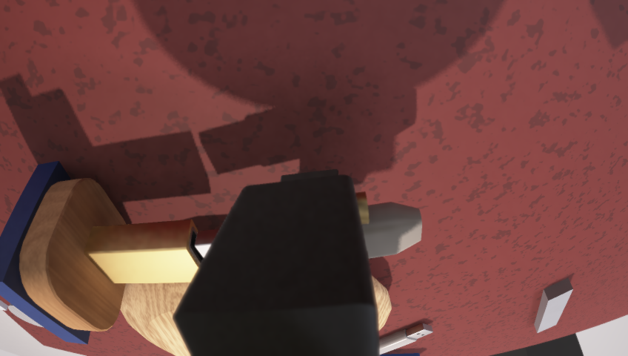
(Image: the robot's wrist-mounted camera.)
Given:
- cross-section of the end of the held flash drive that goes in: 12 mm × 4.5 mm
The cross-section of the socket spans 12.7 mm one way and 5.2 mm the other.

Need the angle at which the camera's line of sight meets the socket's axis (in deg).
71
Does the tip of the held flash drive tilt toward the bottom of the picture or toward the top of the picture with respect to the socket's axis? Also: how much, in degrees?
1° down
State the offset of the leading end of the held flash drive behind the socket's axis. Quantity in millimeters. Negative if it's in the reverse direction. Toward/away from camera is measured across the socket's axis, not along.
-2
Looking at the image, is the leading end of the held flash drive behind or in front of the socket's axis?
In front
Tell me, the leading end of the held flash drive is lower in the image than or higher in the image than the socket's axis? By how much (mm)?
0 mm
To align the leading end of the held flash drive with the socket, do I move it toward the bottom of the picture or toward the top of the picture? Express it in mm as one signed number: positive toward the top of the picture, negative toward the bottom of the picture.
0
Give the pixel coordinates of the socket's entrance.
[199, 251]
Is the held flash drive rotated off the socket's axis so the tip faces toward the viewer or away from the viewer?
Away
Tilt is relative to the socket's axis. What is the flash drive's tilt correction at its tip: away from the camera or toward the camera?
The tip needs 7° toward the camera.
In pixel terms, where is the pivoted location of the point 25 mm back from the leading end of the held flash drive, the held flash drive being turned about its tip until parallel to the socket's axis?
[306, 243]
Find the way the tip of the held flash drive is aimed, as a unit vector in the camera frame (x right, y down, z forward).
[-0.98, 0.15, 0.12]
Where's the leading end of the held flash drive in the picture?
[205, 252]
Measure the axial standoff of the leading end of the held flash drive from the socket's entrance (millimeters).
3
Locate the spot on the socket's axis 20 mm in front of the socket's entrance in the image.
[276, 245]
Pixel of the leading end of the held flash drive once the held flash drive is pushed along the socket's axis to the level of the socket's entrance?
[196, 252]
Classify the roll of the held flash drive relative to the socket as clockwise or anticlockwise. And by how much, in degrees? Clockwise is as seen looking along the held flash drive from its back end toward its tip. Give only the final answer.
2° clockwise
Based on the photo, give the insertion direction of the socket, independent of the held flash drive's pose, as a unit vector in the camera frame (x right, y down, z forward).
[-0.99, 0.10, 0.00]
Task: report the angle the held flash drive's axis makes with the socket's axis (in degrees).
7
